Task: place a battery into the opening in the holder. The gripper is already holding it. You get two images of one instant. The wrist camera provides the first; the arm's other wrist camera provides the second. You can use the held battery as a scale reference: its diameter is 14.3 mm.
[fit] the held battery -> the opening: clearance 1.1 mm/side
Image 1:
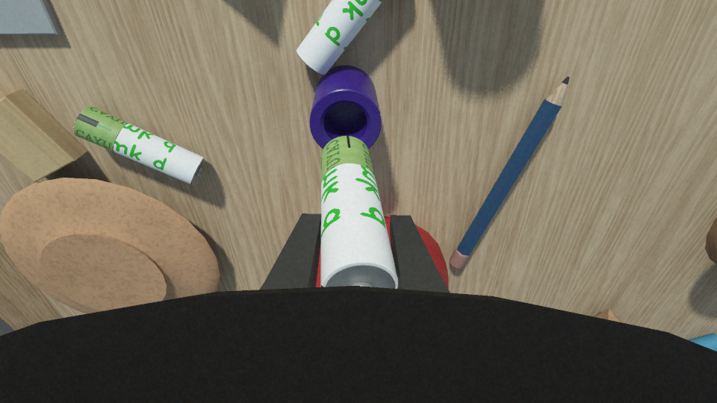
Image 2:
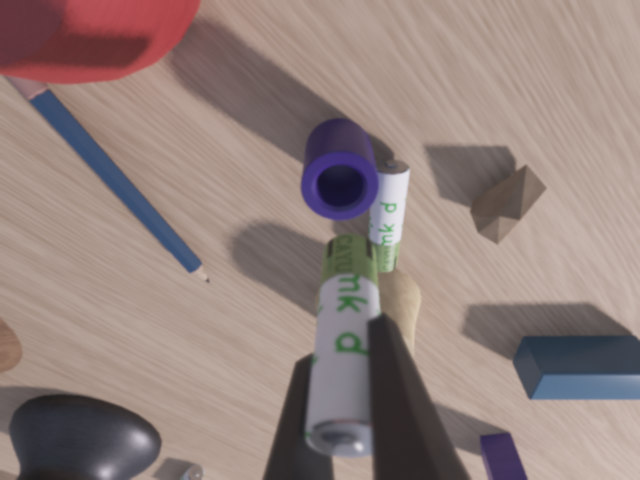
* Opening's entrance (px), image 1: [345, 125]
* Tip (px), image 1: [345, 157]
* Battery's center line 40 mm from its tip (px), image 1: [356, 252]
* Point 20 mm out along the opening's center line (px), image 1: [345, 150]
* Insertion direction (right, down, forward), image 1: [-0.02, -0.59, 0.81]
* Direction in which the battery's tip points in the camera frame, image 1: [-0.08, -0.59, 0.81]
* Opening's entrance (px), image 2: [339, 188]
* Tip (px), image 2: [349, 253]
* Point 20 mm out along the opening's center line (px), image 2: [340, 220]
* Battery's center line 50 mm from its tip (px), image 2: [346, 441]
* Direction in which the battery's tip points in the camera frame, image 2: [0.07, -0.62, 0.78]
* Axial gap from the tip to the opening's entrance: 32 mm
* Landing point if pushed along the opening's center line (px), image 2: [345, 195]
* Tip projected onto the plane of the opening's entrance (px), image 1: [345, 116]
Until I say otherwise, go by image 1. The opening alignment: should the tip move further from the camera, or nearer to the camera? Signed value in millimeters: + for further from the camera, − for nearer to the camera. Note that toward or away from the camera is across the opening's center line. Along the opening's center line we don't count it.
4
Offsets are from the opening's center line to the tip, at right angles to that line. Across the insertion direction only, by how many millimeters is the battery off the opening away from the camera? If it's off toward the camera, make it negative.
-4 mm
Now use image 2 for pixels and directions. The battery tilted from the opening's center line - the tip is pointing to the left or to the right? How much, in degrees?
Right, 3°
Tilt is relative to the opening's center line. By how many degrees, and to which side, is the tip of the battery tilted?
3° to the right
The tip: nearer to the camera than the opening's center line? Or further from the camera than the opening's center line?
Further
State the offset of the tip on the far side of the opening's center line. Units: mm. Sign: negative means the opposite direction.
3
